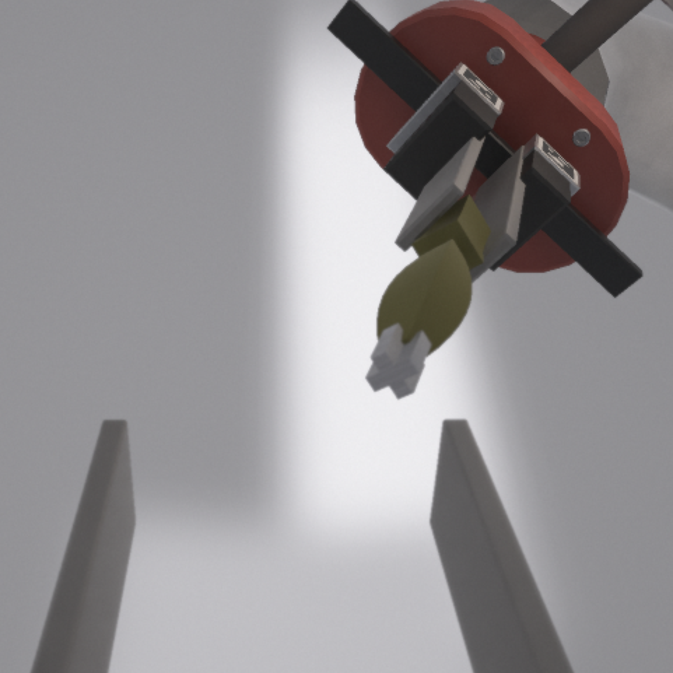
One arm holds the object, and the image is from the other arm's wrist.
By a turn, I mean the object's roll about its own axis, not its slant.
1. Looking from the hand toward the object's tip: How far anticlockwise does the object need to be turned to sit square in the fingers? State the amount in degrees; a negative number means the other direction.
-15.7

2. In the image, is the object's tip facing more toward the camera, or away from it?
Toward
